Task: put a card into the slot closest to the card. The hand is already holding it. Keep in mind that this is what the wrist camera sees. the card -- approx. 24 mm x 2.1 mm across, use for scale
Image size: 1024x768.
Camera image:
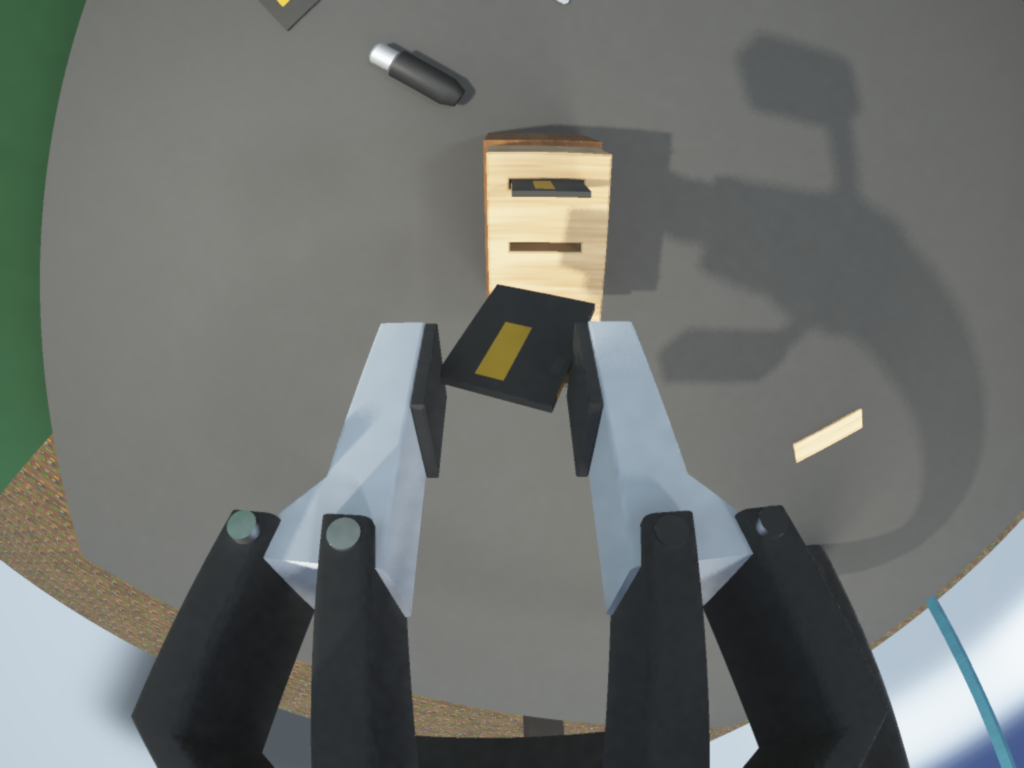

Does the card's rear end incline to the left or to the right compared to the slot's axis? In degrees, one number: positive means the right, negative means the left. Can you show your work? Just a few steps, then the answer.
Leading end at (545, 296)
30 mm back along its center line: (495, 386)
If it were straight, that would be at (557, 360)
The difference has a component of 69.0 px to the left
At about 5.4 px/mm, that's 69.0 / 5.4 = 12.8 mm
Its rear end leans asin(12.8 / 30) = 25° that way, so its leading end points to the right
Answer: -25

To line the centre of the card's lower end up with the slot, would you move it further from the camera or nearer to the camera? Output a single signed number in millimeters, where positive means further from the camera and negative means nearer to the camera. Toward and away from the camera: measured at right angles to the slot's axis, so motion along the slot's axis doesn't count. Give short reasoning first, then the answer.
Leading end at (545, 296), slot at (545, 247)
Gap along the axis ≈ 60.4 mm
Pushed straight in, it lands at (532, 231)
Its miss has a component of 18.7 px nearer to the camera
Scale that way ≈ 2.72 px/mm
Offset = 18.7 / 2.72 = 6.9 mm
Answer: 6.9

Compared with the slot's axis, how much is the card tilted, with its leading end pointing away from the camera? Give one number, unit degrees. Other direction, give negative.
-10

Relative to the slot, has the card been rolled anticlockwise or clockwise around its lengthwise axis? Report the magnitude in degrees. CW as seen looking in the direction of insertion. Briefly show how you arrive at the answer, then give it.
Across its leading end, its midline runs from (497, 286) to (595, 306)
Matched to the slot, that would run from (497, 287) to (595, 306)
So it's rolled about 0°
Answer: 0°
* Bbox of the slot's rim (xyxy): [509, 242, 581, 252]
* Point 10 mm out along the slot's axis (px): (547, 255)
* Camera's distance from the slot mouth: 17.3 cm
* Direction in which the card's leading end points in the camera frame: [0.36, -0.70, 0.62]
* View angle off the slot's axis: 17°
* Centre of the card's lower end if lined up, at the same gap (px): (564, 319)
